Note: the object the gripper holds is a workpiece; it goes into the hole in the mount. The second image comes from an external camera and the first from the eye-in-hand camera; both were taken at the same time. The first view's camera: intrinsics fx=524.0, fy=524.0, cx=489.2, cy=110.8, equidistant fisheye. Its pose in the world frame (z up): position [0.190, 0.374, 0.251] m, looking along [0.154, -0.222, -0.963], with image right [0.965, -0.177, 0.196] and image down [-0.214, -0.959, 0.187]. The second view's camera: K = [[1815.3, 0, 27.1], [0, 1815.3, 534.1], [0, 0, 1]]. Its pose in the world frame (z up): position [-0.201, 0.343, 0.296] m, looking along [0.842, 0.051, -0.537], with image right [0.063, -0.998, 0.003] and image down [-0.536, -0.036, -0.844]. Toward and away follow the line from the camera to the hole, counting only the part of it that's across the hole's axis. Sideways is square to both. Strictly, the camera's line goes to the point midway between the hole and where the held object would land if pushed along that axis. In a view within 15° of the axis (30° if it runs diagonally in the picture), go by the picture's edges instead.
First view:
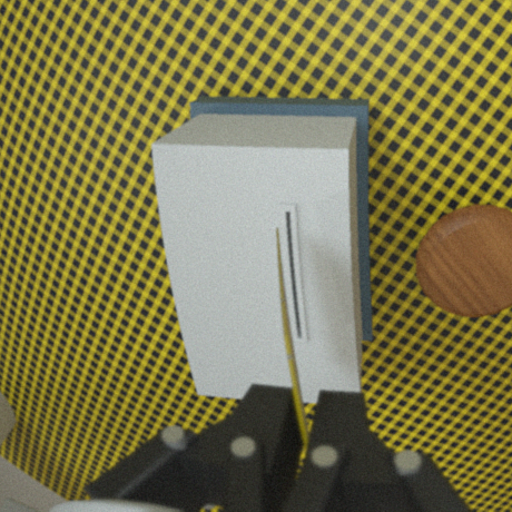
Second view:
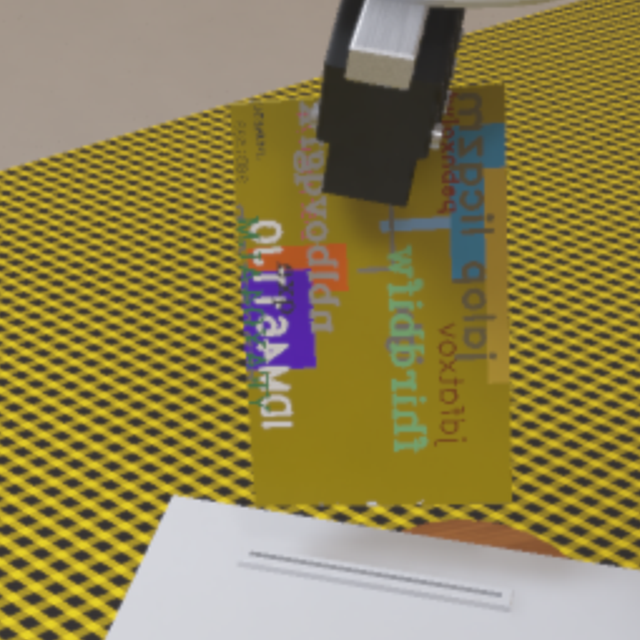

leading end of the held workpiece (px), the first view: [286, 302]
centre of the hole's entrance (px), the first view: [293, 279]
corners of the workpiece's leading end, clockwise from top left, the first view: [276, 231], [278, 231], [297, 366], [295, 367]
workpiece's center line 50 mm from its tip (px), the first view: [294, 371]
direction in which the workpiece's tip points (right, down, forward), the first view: [-0.40, -0.02, 0.92]
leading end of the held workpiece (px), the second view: [381, 504]
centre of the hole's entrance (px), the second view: [373, 574]
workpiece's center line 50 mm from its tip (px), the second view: [371, 272]
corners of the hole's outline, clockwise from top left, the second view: [253, 551], [500, 592], [499, 597], [251, 555]
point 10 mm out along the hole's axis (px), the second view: [378, 535]
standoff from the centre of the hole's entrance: 17.6 mm
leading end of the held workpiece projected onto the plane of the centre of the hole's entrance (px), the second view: [372, 573]
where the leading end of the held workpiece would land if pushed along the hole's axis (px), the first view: [293, 278]
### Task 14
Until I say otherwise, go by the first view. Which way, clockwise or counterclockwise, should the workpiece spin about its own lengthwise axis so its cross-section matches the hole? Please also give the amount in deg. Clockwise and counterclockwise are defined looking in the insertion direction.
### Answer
clockwise, 2 degrees
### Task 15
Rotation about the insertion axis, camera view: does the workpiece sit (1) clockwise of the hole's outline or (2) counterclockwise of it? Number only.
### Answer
2
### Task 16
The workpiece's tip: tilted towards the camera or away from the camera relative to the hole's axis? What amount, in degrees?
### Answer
away, 13 degrees
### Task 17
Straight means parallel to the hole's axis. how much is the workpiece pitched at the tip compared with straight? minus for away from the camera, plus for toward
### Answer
-13°
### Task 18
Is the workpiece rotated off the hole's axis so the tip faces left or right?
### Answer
left
